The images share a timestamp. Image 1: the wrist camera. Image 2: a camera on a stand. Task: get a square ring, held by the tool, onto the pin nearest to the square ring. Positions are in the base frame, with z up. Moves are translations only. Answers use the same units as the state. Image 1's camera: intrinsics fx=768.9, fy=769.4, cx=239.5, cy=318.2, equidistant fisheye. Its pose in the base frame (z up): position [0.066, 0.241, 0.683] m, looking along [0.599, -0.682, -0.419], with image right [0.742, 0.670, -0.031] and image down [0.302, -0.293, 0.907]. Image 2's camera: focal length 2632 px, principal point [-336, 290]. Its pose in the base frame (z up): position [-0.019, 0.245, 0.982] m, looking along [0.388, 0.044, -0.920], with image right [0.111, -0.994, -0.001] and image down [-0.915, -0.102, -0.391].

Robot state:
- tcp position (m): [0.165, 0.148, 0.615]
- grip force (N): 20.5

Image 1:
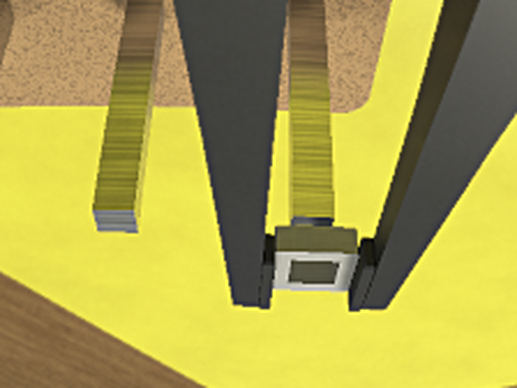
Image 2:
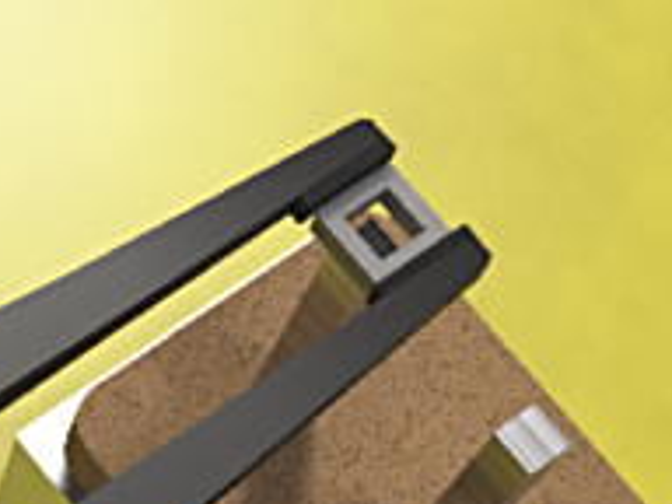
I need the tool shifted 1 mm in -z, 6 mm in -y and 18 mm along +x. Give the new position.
[0.183, 0.142, 0.614]

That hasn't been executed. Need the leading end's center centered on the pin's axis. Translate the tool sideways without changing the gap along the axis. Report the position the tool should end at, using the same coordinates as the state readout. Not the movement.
[0.165, 0.148, 0.615]

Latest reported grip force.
20.5 N
